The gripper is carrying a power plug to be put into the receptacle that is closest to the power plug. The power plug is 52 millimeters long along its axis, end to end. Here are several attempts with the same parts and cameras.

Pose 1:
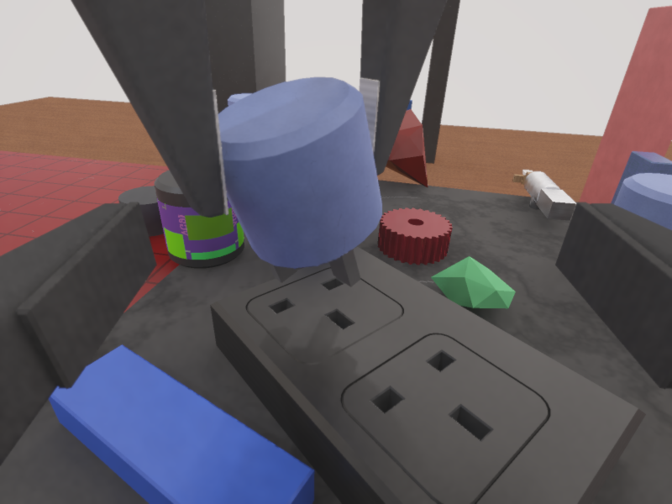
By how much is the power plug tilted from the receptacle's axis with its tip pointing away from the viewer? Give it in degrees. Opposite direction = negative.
12
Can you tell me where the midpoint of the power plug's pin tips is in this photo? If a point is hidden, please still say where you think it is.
(331,267)

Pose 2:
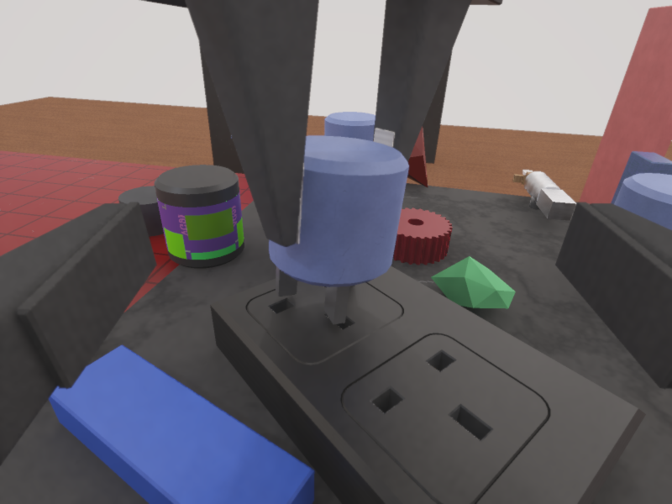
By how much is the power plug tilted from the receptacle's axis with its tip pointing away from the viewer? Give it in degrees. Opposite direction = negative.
-3
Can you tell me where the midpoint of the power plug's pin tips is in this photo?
(325,304)

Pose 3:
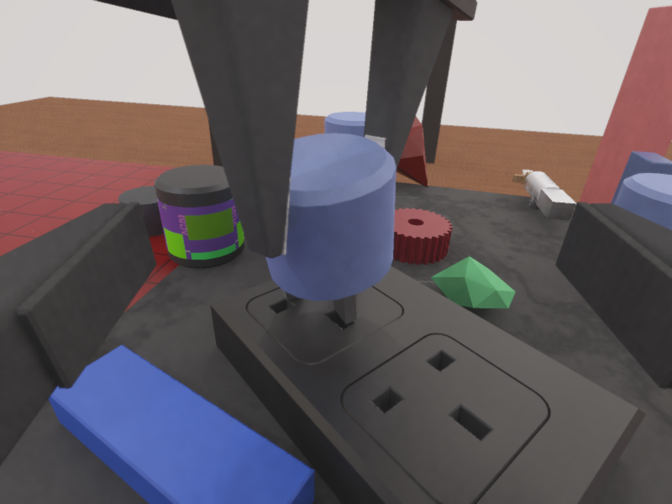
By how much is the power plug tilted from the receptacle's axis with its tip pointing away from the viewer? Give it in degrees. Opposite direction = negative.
10
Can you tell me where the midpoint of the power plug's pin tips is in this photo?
(334,300)

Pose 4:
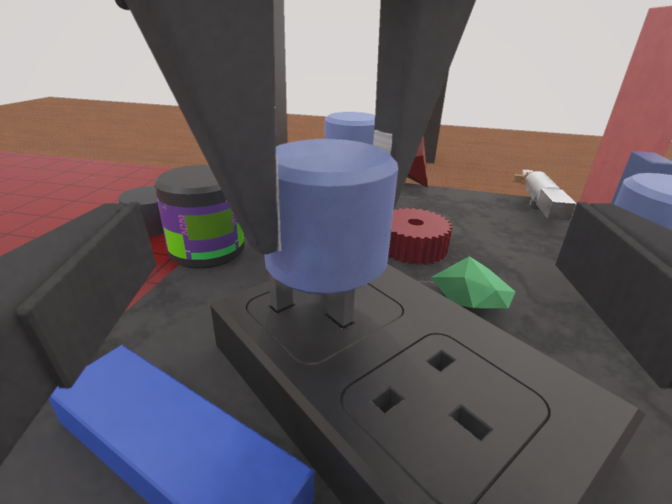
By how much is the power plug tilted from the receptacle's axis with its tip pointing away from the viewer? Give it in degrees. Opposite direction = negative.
0
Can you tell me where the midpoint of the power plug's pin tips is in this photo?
(325,306)

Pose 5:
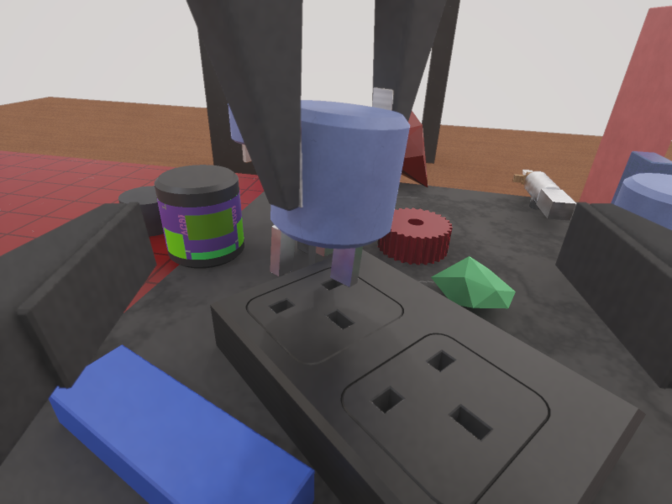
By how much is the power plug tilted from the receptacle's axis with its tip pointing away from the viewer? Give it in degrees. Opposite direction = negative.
-4
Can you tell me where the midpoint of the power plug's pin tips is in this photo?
(325,272)

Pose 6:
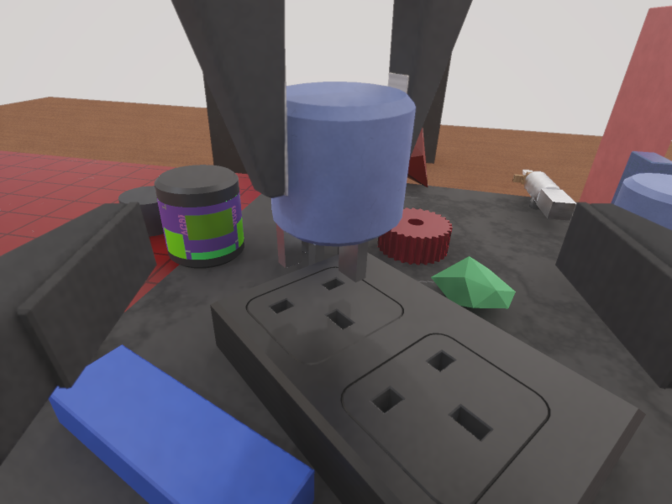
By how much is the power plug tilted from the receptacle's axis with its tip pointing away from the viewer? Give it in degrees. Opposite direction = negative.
3
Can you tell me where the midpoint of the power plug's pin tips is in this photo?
(336,264)

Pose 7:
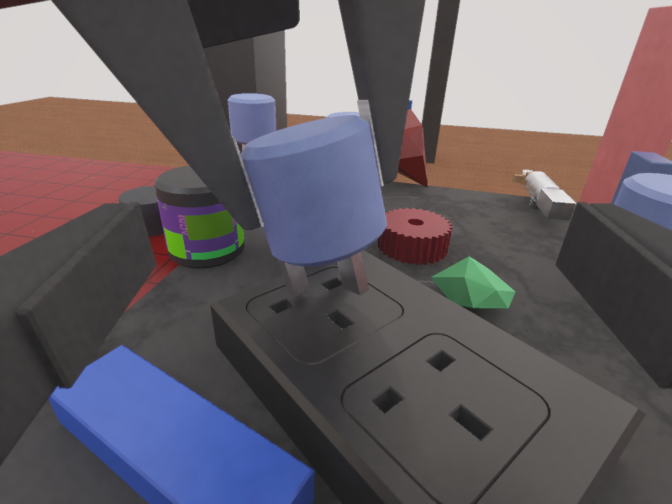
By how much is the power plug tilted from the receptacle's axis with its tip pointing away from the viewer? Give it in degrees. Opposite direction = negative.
-3
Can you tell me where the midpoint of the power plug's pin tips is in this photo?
(341,284)
